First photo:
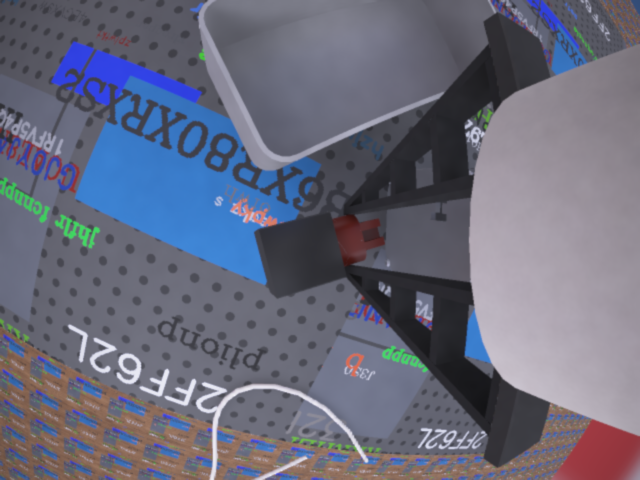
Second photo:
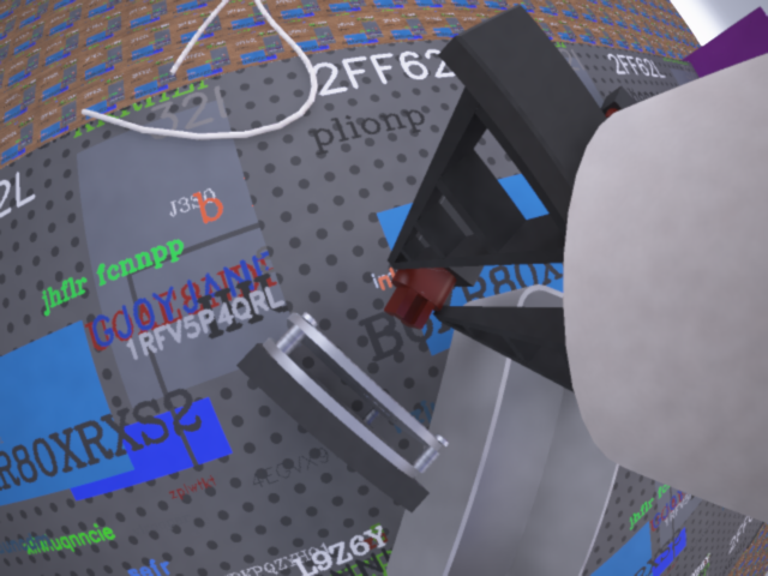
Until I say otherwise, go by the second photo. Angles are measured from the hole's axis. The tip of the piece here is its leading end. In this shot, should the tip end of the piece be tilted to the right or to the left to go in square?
It should be tilted to the left.
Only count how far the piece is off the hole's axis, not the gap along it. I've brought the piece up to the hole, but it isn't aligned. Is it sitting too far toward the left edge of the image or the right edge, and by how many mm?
The left edge, 16 mm
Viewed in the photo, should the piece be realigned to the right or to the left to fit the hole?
Right
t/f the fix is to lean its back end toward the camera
false
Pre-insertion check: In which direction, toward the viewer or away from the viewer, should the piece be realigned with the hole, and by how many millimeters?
Toward the viewer, 9 mm
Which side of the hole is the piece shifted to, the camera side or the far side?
The far side, 9 mm.
